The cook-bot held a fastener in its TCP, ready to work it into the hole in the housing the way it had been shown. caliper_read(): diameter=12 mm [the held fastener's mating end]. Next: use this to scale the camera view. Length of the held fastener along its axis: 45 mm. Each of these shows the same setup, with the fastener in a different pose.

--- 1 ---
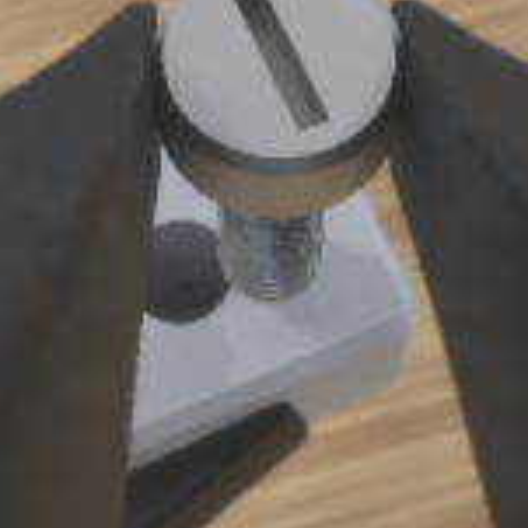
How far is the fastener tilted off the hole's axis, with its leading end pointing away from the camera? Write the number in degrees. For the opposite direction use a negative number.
-4
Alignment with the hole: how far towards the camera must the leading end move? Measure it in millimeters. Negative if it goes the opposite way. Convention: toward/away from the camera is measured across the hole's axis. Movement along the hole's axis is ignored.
-2.1
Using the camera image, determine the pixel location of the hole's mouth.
[180, 270]
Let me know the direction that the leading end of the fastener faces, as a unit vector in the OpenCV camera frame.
[0.01, 0.58, 0.81]

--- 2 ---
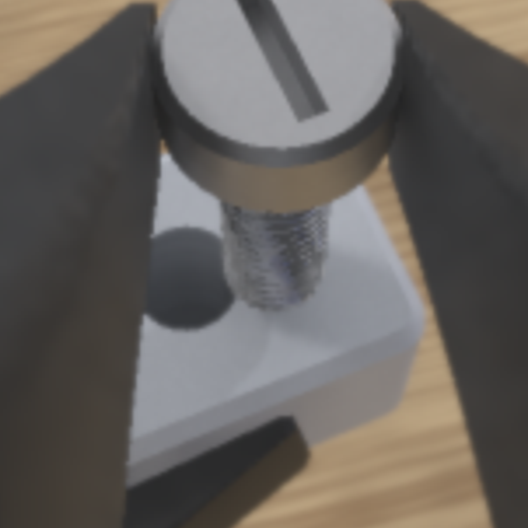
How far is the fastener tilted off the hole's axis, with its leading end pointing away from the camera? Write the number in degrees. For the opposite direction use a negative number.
-2
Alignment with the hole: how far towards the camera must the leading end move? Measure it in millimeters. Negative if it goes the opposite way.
0.0
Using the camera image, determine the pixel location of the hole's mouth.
[185, 277]
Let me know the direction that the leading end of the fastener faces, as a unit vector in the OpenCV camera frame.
[0.02, 0.61, 0.79]

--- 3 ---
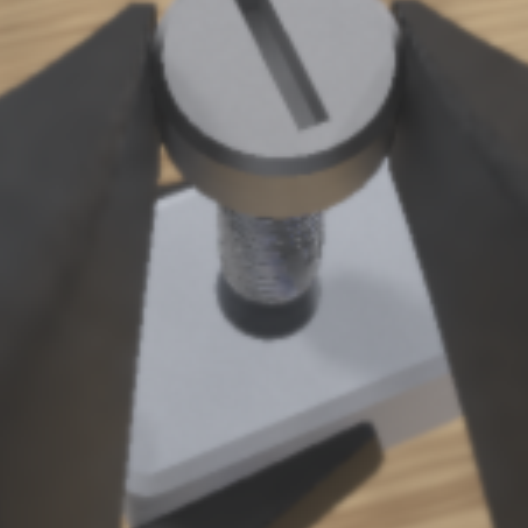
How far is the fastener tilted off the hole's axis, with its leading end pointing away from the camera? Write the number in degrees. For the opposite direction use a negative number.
0
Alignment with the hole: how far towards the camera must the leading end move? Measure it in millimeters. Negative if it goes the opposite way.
0.0
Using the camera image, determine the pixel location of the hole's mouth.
[268, 288]
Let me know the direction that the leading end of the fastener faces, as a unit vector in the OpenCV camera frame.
[0.01, 0.58, 0.81]
